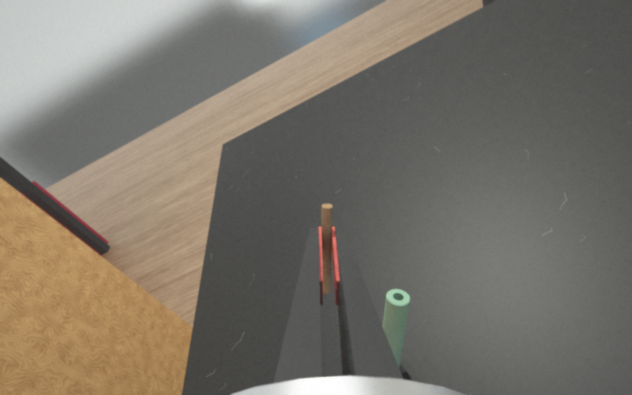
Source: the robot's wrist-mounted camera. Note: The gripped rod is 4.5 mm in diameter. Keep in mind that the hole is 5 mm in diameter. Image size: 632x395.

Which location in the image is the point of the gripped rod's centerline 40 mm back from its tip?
(326, 217)
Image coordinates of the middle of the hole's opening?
(398, 296)
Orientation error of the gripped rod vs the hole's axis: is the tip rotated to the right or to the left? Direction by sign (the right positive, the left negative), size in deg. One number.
0
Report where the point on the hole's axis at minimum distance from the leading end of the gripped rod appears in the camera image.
(398, 293)
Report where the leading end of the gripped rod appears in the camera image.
(325, 292)
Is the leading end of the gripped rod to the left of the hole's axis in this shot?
Yes
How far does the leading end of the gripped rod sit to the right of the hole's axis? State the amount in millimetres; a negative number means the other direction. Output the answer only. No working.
-33.7
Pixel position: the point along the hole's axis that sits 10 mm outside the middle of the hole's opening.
(400, 280)
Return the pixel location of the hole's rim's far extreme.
(398, 293)
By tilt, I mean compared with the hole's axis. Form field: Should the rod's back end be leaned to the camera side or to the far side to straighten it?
The back end should be leaned 2° to the camera side.
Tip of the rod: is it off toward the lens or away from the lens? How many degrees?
Toward the lens, 2°
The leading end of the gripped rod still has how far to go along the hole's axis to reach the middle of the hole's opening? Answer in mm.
2.1 mm
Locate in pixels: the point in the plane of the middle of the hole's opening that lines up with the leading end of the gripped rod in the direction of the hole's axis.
(325, 296)
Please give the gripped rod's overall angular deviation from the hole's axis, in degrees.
2 degrees
